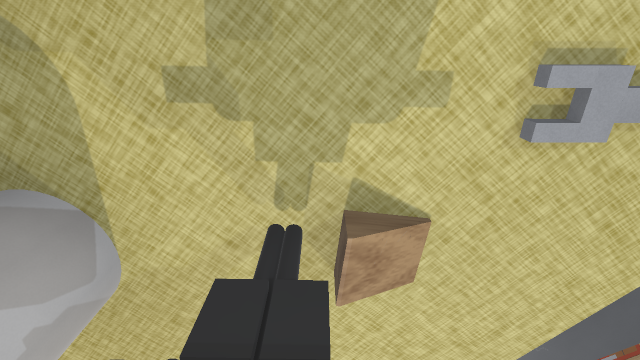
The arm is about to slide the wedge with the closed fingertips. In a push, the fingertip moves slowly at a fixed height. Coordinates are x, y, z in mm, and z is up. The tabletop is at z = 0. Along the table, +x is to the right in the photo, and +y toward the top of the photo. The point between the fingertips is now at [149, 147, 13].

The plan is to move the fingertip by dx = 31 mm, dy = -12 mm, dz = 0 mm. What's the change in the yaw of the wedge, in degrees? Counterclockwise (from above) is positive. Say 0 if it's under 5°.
0

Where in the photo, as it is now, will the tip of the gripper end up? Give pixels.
[351, 252]

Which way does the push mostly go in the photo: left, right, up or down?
right

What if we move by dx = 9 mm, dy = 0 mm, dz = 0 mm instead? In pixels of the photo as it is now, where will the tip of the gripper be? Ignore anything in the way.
[305, 232]

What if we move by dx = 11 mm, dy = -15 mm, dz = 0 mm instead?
[308, 258]
